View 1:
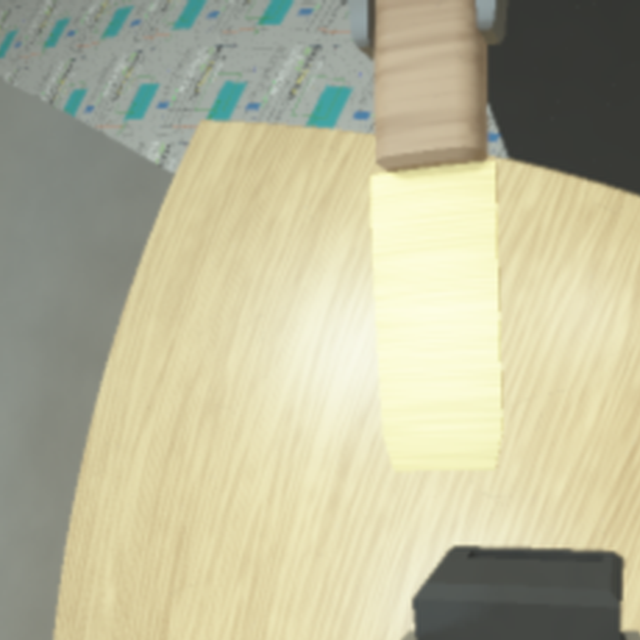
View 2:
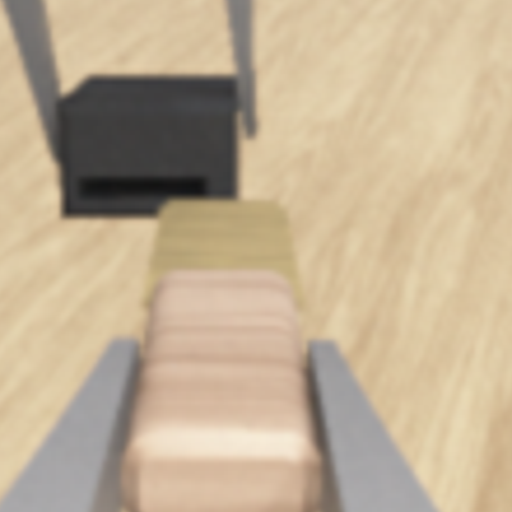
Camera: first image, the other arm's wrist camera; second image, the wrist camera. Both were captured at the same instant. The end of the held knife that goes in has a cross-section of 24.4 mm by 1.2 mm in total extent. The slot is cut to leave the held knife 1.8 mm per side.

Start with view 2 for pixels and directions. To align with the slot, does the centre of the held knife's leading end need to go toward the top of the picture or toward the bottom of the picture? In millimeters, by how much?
1.0 mm down

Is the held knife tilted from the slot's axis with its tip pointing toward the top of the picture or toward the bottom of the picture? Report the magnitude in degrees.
2 deg up

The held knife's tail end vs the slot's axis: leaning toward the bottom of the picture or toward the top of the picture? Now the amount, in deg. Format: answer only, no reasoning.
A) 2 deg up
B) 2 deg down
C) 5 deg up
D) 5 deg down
B

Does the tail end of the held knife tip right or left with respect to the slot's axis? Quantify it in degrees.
0 deg
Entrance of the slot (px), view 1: (535, 555)
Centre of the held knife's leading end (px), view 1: (444, 470)
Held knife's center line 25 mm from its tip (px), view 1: (437, 346)
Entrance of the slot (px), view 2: (141, 188)
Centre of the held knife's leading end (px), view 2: (223, 201)
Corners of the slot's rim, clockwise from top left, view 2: (77, 178), (206, 177), (206, 199), (77, 199)
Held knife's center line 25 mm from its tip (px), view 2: (223, 236)
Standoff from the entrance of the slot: 18.4 mm
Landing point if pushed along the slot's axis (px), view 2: (224, 183)
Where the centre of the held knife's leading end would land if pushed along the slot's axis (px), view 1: (449, 555)

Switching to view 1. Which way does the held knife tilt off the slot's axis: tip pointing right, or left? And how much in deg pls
0 deg
